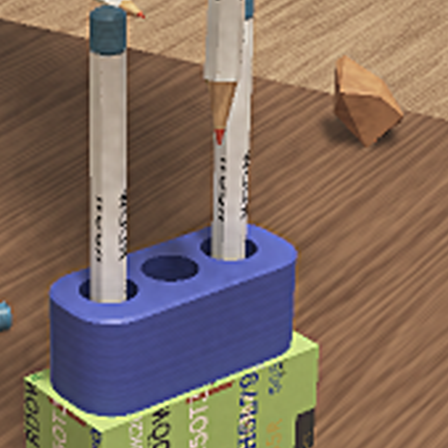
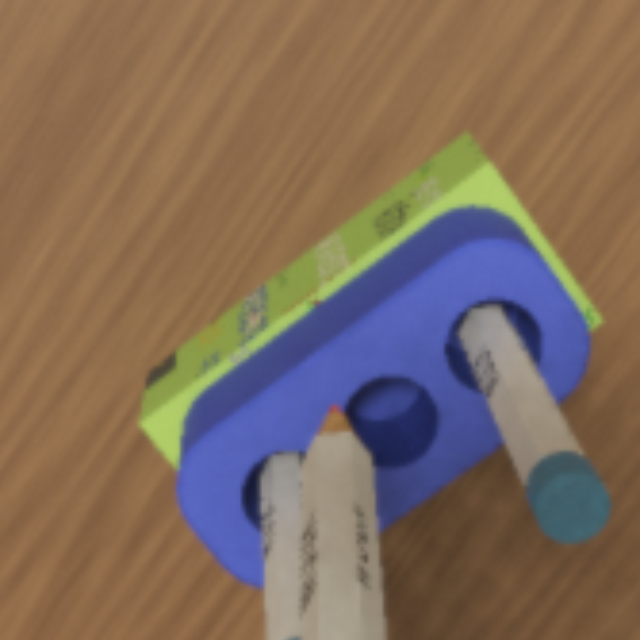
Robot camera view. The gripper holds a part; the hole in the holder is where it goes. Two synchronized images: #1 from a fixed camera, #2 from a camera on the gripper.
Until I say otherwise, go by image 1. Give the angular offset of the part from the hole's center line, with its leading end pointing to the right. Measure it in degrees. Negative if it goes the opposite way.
-1

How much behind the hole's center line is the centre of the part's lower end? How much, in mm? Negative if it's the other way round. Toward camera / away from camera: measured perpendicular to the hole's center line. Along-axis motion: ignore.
-13.4

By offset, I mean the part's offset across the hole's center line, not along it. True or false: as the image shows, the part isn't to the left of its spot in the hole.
True

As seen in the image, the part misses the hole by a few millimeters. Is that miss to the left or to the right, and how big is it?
To the right, 10.8 mm

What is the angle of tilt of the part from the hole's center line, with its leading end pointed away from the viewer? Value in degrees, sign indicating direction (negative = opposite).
-8

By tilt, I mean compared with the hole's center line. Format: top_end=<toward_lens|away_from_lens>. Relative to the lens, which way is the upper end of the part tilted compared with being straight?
top_end=away_from_lens
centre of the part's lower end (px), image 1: (219, 144)
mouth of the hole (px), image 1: (170, 268)
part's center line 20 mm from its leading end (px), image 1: (223, 56)
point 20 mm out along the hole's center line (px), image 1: (171, 192)
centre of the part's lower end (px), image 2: (334, 407)
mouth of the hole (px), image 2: (390, 422)
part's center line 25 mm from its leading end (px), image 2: (338, 499)
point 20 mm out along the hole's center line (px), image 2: (401, 466)
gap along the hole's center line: 38.3 mm
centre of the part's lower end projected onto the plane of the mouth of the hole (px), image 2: (321, 329)
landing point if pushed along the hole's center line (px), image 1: (214, 294)

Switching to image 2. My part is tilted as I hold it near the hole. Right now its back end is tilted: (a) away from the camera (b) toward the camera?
a
